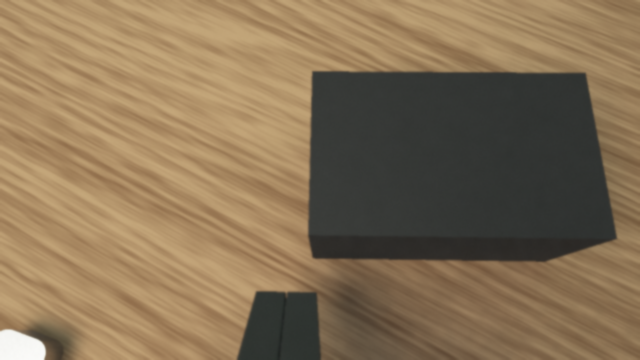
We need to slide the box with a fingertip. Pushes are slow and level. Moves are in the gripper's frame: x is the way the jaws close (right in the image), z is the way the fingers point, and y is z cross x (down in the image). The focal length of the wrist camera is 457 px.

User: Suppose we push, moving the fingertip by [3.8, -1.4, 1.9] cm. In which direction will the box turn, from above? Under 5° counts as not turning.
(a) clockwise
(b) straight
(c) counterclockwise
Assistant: b
